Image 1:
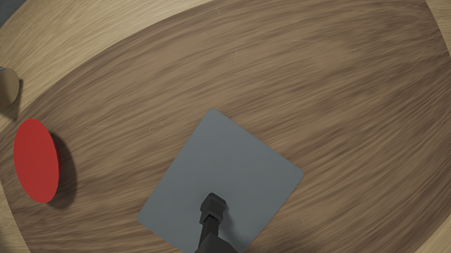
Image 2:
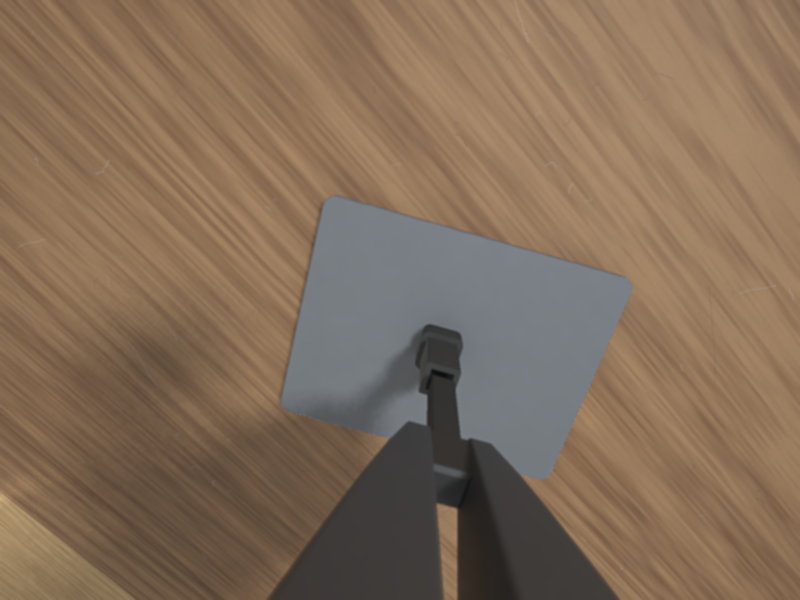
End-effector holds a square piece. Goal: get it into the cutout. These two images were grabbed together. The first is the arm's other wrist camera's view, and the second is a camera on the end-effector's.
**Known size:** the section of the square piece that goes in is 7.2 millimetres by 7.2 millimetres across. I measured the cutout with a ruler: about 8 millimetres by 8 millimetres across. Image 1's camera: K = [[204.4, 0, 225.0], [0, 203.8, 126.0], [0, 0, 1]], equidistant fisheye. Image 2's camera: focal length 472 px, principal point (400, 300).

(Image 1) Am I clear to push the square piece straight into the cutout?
Yes. It's lined up and straight, so slide it straight in.
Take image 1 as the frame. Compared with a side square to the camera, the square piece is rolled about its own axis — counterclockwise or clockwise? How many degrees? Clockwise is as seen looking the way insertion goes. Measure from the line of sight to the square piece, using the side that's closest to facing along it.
27° clockwise
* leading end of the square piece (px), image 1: (211, 223)
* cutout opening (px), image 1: (211, 221)
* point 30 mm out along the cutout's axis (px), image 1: (207, 245)
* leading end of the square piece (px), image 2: (440, 387)
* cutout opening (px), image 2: (439, 382)
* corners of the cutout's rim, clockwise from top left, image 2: (431, 368), (455, 374), (447, 395), (424, 389)
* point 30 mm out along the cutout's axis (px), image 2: (441, 433)
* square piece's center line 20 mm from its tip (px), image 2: (442, 421)
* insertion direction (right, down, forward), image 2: [0.06, -0.30, 0.95]
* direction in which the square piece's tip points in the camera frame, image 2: [0.06, -0.30, 0.95]
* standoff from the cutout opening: 3 mm
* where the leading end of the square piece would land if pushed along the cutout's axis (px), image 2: (440, 382)
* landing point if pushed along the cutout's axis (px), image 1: (211, 220)
